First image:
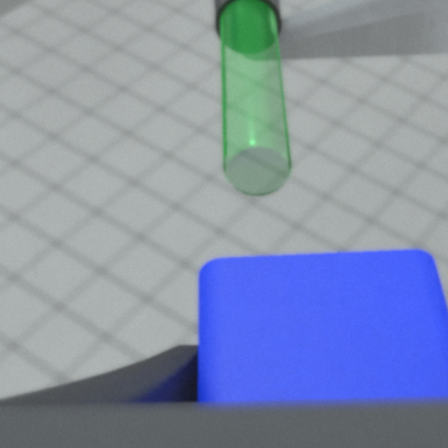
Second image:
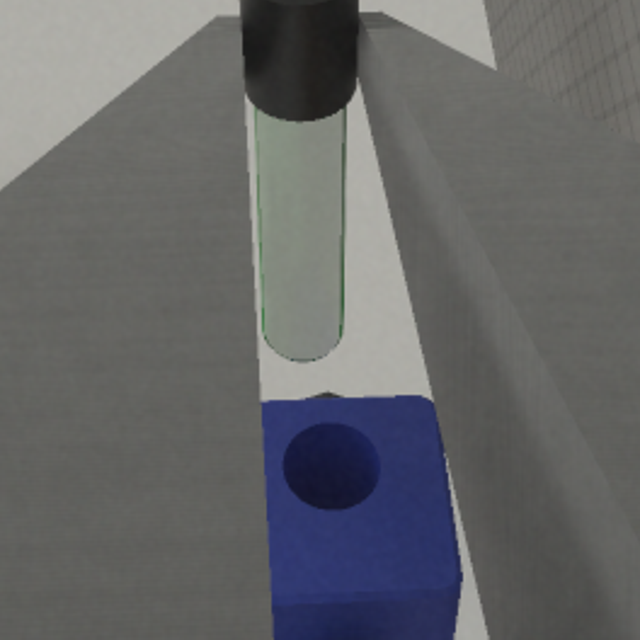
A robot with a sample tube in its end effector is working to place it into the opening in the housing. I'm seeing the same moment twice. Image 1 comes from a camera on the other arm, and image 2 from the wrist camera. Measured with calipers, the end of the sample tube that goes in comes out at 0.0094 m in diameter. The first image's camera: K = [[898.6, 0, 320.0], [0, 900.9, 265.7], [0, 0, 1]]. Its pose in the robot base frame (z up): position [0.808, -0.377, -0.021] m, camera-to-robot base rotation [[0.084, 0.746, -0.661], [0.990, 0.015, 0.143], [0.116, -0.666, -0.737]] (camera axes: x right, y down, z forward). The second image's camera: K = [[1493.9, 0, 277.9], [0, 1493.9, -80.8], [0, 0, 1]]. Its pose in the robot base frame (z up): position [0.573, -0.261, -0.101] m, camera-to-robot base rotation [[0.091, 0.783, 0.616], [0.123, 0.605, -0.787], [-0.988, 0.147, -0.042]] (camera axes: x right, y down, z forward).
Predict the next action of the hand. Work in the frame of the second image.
Shift the sample tube 3.8 mm right and 2.1 mm towards the camera. Then push it straight in.

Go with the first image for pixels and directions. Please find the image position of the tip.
(257, 172)

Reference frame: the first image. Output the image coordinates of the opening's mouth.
(287, 314)

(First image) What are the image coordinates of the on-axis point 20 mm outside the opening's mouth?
(277, 208)

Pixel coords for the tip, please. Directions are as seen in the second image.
(302, 331)

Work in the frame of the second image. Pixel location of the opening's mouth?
(331, 465)

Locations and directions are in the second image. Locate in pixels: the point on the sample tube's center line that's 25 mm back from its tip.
(301, 183)

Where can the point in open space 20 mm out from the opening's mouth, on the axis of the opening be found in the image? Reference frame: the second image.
(335, 367)

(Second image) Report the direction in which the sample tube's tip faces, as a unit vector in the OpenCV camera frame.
[0.02, 0.79, 0.61]

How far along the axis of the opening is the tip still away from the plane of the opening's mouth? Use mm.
23.6 mm

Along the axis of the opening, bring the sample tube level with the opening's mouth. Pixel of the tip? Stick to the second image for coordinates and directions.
(301, 449)

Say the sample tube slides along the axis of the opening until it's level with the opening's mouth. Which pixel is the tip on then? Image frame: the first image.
(266, 294)

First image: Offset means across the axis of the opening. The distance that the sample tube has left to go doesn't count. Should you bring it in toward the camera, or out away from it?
Out away from it
